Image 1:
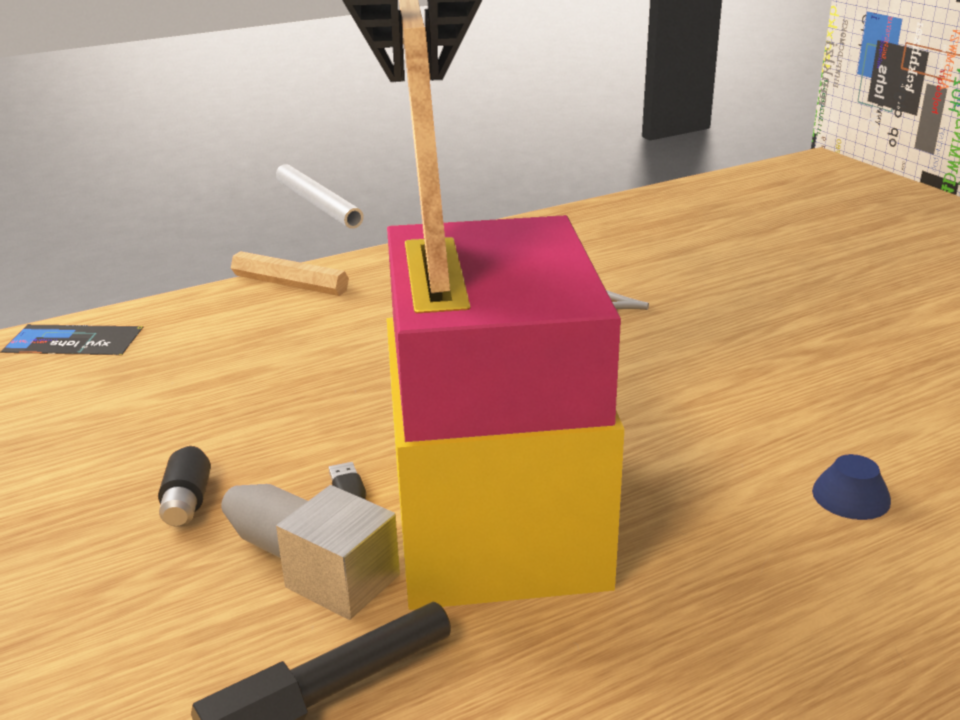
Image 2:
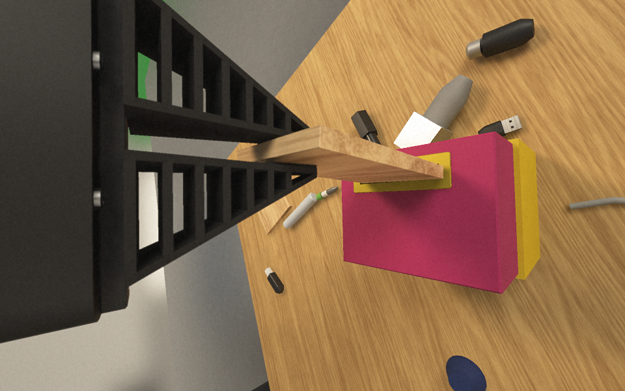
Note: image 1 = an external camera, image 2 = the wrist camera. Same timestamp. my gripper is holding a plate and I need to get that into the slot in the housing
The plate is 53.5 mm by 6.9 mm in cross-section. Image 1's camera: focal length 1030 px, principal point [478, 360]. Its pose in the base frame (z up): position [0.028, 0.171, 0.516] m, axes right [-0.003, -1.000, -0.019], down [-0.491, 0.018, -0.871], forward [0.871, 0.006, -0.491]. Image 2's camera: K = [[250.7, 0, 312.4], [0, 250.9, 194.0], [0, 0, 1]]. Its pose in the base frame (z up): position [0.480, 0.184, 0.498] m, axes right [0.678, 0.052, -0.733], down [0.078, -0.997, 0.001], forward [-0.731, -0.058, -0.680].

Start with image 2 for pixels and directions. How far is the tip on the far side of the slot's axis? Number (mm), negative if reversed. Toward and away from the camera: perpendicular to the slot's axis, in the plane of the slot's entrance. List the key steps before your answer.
Image 2: tip at [398, 175], slot at [394, 175]
Image 1: tip at [436, 262], slot at [435, 271]
Let g be the gap along the axis, d the offset away from image 2's camera, and s the offset downward in image 2
s ≈ 0.0 mm
In image 2 it looks -2.5 mm out along the axis: 0.49 g + 0.87 d = -2.5
In image 1 it looks 3.2 mm out along the axis: 0.91 g - 0.41 d - 0.05 s = 3.2
Solving: g = 1.8 mm, d = -3.9 mm
So: -3.9

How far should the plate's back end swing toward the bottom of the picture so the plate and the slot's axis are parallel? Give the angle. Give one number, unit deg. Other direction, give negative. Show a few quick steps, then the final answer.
Tip at [398, 175]
50 mm back along its center line: [347, 165]
If it were straight, that would be at [347, 170]
The difference has a component of 5.4 px toward the top of the picture
At about 2.03 px/mm, that's 5.4 / 2.03 = 2.7 mm
Its back end leans asin(2.7 / 50) = 3° that way, so its tip points toward the bottom of the picture
So: 3
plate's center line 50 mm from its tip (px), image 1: [423, 139]
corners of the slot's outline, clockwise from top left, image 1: [420, 244], [440, 243], [452, 300], [430, 302]
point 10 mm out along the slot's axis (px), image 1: [434, 247]
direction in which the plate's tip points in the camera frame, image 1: [0.07, 0.87, 0.50]
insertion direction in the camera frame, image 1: [0.02, 0.87, 0.49]
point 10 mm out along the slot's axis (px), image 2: [386, 174]
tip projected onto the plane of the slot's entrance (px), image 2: [399, 175]
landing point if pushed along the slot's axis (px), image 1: [436, 267]

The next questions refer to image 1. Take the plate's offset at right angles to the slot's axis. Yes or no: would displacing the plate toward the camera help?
Yes

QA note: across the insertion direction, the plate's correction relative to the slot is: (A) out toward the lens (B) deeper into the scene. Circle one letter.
A

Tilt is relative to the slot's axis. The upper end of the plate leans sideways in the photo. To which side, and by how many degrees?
Left, 3°

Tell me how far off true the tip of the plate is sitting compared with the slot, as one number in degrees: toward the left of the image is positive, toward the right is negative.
-3°
